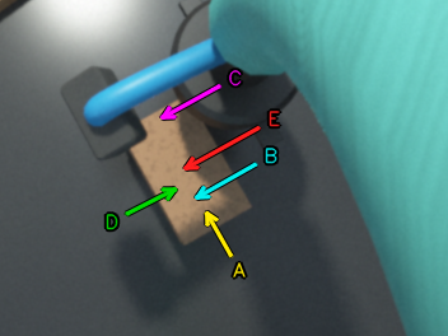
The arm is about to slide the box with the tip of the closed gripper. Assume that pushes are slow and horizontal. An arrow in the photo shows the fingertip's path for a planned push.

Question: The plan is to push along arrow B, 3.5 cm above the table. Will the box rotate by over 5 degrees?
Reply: Yes
